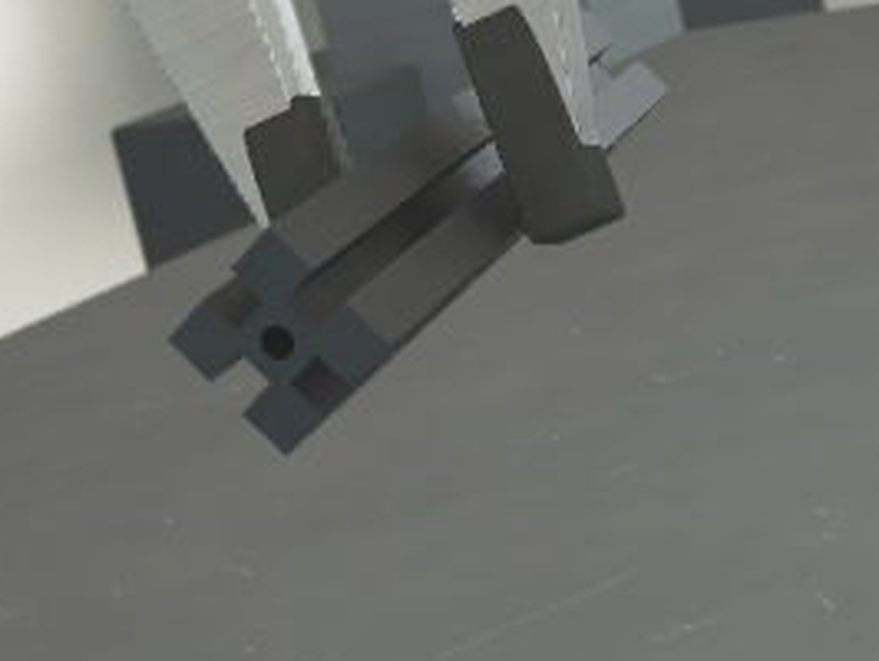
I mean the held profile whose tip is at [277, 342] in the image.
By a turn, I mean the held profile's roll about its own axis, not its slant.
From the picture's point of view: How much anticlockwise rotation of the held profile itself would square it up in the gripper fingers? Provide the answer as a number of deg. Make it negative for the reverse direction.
-22
